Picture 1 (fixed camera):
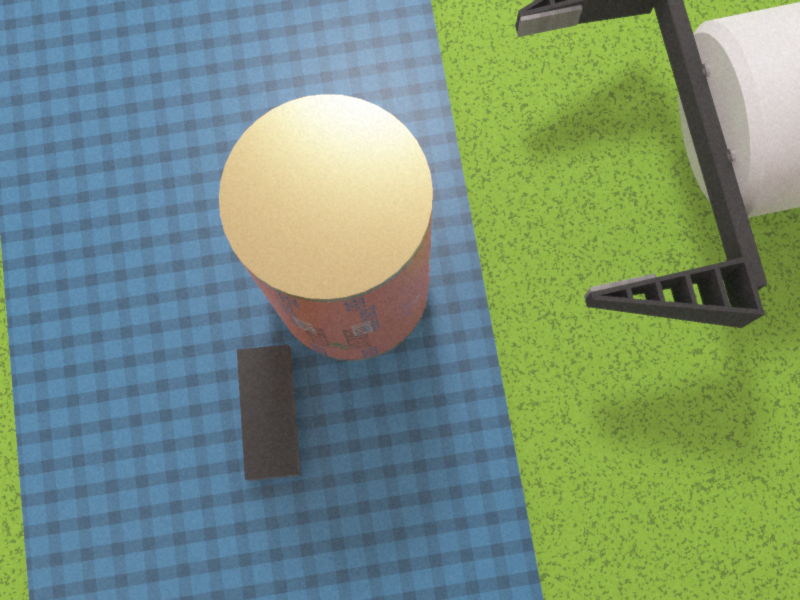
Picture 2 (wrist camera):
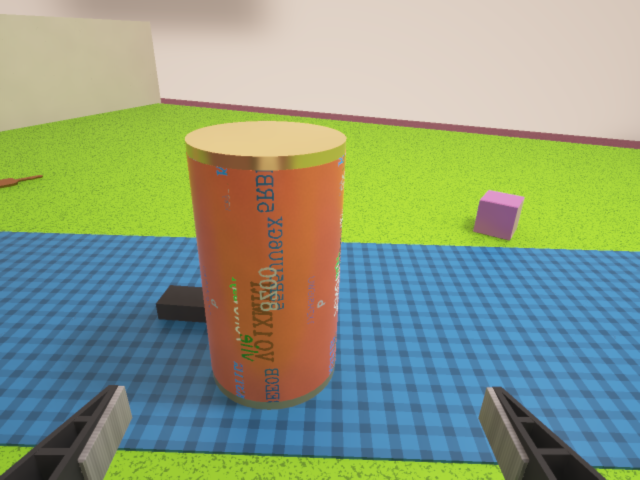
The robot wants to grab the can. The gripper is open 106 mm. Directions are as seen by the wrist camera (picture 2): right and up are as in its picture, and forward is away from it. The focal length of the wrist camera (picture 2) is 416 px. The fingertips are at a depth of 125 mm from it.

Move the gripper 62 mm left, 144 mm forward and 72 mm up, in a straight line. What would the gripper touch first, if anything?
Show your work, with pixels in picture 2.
Path of the gripper's tip: (307, 401) to (217, 203)
Height above the table: 61 mm to 61 mm
After 112 mm, a finger hits the can at (340, 252).
Answer: The can

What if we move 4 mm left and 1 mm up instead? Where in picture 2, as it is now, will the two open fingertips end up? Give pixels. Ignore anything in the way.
(116, 398) and (469, 399)

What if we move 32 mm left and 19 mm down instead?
(20, 465) and (375, 465)
